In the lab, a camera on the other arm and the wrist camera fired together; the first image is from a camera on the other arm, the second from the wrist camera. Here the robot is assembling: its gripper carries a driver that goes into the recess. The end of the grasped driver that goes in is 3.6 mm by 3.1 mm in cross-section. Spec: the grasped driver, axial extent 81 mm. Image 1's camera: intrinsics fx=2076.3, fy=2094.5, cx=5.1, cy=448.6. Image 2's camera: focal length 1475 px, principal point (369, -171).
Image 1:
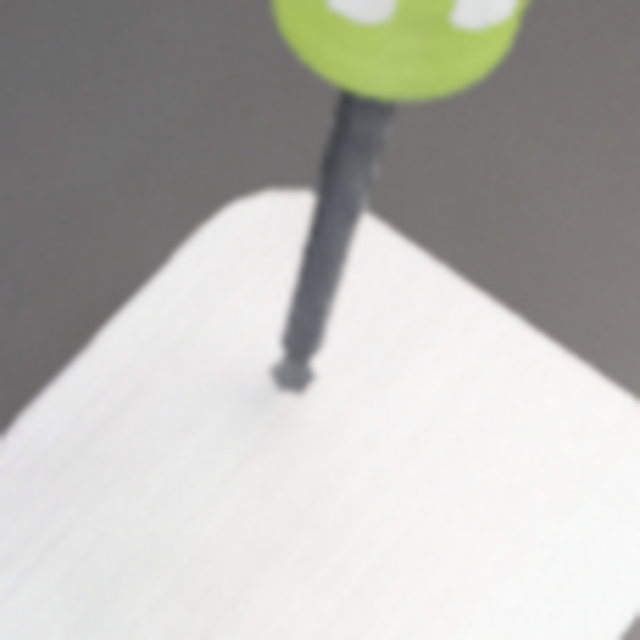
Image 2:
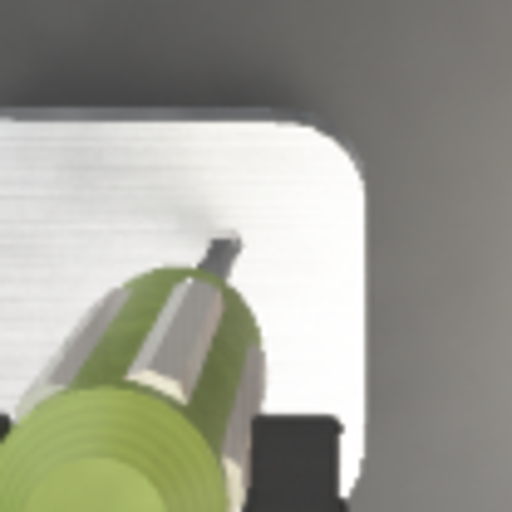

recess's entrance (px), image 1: (293, 374)
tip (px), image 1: (300, 347)
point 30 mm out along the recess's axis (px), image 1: (351, 161)
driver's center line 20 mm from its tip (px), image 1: (337, 208)
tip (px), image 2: (222, 252)
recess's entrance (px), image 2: (226, 244)
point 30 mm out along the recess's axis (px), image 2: (199, 305)
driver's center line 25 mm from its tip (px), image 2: (198, 304)
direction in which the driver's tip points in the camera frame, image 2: [-0.01, 0.09, 1.00]
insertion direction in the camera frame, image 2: [-0.01, 0.09, 1.00]
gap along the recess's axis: 0.0045 m
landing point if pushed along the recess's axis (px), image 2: (225, 244)
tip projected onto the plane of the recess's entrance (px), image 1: (292, 375)
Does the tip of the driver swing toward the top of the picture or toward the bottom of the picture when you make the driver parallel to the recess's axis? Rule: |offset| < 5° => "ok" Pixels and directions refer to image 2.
ok
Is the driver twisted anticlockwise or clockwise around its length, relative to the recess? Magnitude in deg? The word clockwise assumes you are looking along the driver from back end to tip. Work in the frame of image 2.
Hard to tell from this view: somewhere between 11° clockwise and 21° anticlockwise. A closer look or another angle would help.
